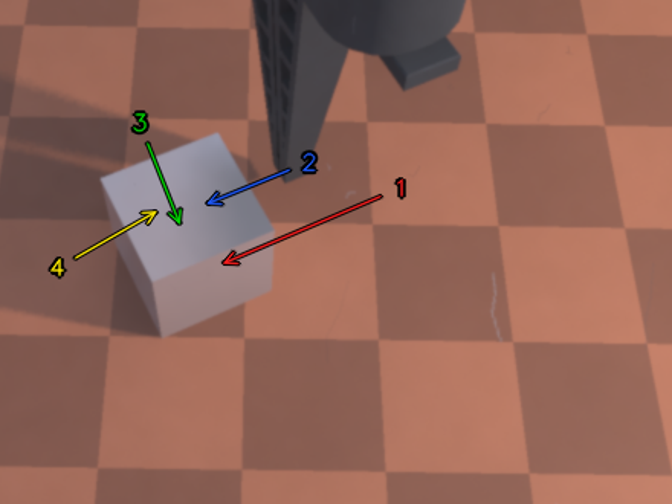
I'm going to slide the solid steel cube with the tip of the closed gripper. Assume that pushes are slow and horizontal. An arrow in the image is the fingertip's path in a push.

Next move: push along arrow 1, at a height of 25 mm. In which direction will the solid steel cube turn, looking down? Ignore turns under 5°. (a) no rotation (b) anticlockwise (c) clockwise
c
